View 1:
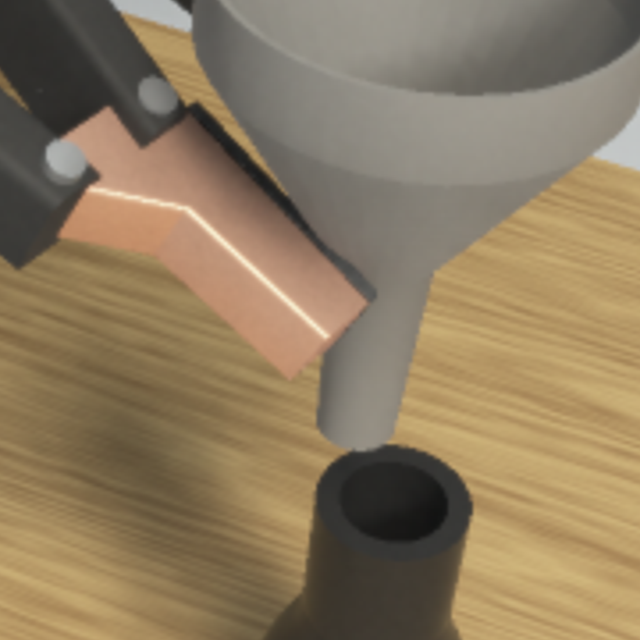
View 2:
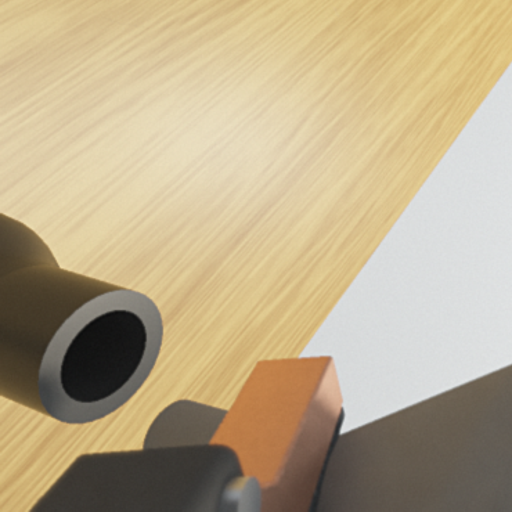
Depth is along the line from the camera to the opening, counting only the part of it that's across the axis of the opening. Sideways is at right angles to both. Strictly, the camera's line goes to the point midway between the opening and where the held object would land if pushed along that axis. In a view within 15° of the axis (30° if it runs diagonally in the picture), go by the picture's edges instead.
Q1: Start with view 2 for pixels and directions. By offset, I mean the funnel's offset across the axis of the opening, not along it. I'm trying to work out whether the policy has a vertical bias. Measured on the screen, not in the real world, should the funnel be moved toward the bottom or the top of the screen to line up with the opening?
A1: Top
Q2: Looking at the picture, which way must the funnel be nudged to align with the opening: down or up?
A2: Up
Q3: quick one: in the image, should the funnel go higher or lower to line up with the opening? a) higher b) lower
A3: a
